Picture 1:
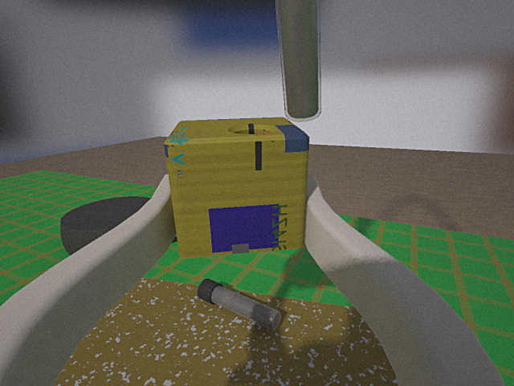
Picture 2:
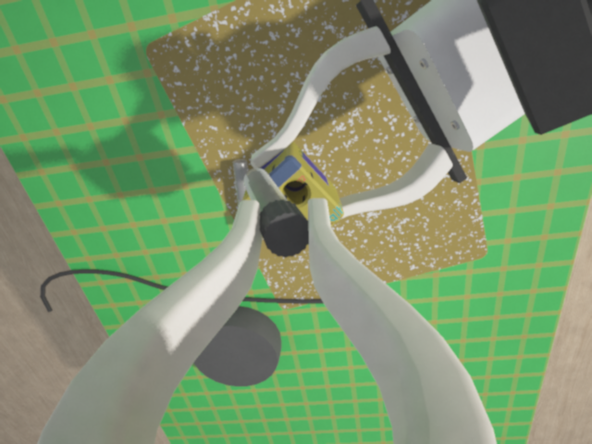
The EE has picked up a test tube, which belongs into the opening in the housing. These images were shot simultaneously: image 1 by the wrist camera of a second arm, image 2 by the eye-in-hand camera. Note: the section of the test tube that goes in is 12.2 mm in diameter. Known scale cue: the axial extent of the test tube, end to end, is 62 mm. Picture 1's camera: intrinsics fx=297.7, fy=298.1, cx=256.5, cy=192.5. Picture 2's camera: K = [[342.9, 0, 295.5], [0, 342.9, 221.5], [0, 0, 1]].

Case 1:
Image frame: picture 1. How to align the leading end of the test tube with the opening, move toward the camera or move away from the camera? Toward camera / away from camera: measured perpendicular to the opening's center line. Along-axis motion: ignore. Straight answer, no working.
Toward

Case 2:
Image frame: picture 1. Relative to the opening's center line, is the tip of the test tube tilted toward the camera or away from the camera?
Away

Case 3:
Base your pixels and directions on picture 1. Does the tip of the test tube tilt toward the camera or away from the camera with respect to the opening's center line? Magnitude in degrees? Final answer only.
Away, 14 degrees

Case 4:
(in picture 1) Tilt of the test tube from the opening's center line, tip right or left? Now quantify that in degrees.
Right, 6 degrees

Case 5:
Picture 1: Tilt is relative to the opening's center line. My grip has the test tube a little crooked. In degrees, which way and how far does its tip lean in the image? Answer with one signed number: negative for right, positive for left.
-6°

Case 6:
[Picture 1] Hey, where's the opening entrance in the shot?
[253, 129]

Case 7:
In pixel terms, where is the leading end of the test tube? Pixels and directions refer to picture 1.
[303, 115]

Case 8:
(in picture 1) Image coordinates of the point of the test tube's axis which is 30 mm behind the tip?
[298, 12]

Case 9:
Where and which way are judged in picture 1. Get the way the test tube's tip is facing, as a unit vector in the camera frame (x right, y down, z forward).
[0.14, 0.80, 0.58]

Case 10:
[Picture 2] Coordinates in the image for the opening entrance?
[295, 193]

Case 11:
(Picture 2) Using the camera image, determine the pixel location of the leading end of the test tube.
[256, 180]

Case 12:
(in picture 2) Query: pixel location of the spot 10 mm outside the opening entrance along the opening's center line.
[295, 201]

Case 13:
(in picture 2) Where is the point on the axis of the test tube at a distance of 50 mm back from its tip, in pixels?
[279, 220]

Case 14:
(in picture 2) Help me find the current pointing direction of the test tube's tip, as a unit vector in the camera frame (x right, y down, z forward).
[-0.26, -0.38, 0.89]

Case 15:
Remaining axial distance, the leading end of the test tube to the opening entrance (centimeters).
0.2 cm

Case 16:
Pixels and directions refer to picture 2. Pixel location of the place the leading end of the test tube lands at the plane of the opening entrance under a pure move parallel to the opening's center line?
[256, 178]

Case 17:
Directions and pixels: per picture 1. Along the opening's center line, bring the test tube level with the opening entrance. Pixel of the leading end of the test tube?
[302, 122]

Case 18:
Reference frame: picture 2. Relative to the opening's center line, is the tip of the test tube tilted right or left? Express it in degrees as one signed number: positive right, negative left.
-14

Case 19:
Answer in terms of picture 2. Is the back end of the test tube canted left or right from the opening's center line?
Right
